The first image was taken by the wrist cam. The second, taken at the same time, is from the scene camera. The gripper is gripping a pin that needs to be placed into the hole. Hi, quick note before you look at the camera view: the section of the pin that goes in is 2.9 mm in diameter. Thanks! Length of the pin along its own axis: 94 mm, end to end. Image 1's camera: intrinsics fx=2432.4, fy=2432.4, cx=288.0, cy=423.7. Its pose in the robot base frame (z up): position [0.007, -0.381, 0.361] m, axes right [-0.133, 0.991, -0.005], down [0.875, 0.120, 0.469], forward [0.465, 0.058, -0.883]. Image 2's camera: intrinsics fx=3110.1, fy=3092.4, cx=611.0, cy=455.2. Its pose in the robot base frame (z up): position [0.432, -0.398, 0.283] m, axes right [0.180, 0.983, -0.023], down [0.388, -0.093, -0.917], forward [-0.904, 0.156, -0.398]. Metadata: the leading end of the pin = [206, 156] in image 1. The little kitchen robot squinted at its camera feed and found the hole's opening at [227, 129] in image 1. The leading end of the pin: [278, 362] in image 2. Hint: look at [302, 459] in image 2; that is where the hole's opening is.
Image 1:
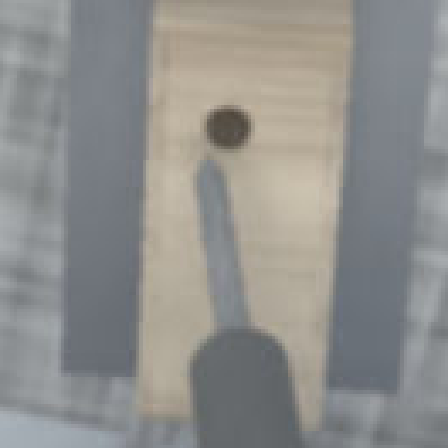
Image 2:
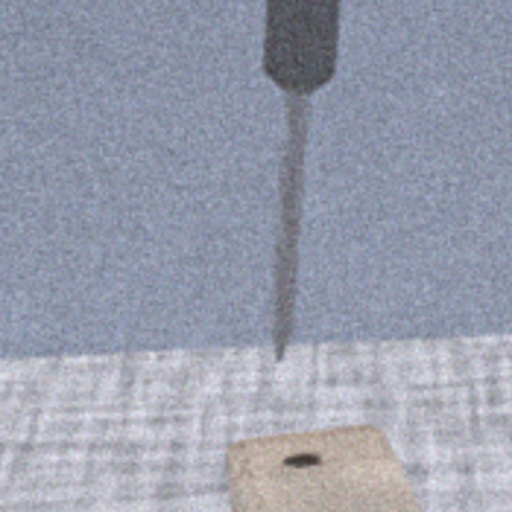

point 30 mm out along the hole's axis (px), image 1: [218, 254]
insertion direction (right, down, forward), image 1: [0.01, -0.47, 0.88]
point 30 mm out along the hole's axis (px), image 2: [286, 220]
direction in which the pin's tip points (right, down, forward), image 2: [-0.11, 0.88, 0.46]
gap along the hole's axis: 11.9 mm
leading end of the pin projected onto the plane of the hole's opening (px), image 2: [285, 455]
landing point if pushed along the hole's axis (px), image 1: [210, 111]
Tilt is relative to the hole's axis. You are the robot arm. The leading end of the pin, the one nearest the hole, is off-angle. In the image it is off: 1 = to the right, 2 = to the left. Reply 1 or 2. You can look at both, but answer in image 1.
2
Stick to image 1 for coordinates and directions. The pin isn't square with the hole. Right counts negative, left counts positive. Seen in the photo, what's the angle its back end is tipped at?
-7°
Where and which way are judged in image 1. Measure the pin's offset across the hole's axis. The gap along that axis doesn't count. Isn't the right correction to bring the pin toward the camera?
No
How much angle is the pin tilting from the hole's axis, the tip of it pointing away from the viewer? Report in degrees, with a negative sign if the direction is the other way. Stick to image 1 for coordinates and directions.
-6
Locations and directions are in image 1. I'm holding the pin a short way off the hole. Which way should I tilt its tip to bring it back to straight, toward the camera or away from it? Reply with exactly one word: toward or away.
away
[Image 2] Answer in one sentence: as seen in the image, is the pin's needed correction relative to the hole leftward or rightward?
Its needed correction is rightward.
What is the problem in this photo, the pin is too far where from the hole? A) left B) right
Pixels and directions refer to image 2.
A
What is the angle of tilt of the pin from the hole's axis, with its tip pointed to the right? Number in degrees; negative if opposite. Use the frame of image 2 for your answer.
-7
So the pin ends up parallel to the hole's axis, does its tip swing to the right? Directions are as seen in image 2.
yes
